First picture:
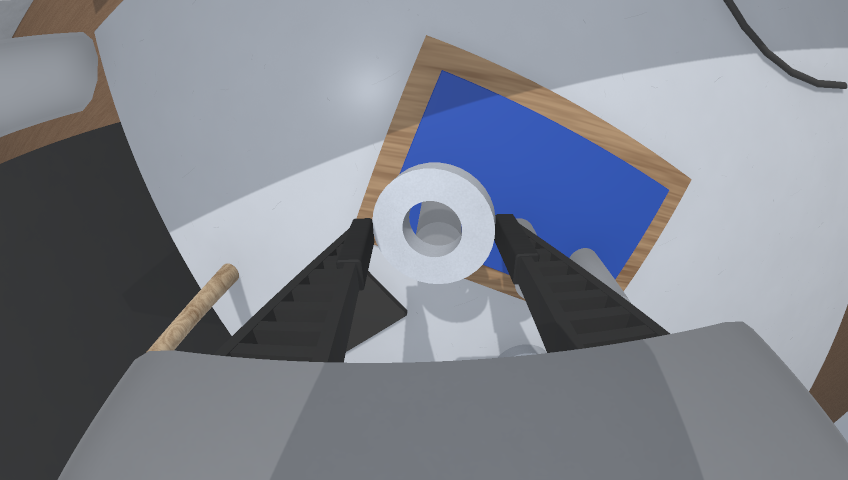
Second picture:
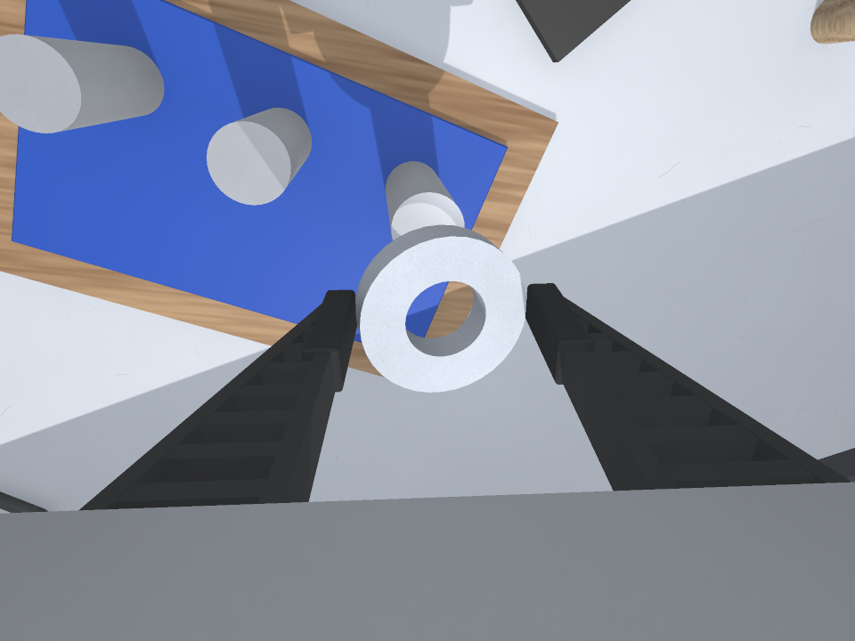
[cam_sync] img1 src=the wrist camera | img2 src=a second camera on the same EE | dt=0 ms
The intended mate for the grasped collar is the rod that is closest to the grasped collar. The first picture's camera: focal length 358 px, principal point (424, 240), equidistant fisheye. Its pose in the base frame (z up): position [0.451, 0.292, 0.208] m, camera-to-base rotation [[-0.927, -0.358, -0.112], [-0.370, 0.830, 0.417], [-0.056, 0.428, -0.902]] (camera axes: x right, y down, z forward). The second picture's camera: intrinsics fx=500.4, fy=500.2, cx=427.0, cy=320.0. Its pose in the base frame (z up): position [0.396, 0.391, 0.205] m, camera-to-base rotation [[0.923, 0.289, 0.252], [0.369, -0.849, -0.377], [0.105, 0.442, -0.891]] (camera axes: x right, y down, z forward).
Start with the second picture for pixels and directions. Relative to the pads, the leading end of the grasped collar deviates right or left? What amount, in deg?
13° left
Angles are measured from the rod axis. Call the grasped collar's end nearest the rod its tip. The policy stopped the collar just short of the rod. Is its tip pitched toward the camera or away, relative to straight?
Its tip is pitched toward the camera.
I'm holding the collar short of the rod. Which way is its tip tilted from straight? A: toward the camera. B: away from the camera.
A
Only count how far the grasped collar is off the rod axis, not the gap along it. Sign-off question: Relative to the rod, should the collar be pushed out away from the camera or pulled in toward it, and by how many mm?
In toward the camera, 17.1 mm
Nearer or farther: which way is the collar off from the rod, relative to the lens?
Farther
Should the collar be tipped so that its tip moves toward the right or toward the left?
Its tip should move toward the right.
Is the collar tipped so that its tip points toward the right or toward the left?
Its tip points toward the left.
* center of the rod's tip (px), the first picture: (438, 244)
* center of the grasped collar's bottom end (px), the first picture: (436, 219)
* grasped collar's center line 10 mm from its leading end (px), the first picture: (432, 229)
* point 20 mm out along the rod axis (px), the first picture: (437, 266)
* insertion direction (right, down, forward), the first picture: [0.06, -0.43, 0.90]
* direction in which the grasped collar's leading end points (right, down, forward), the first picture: [0.20, -0.41, 0.89]
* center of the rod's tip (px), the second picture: (428, 229)
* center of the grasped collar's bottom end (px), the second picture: (436, 303)
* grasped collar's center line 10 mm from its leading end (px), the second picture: (445, 319)
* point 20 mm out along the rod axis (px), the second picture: (436, 251)
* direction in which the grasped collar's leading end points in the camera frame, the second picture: [-0.25, -0.44, 0.86]
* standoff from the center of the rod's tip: 0.0141 m
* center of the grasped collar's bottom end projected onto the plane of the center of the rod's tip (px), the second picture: (430, 285)
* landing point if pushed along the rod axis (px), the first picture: (437, 207)
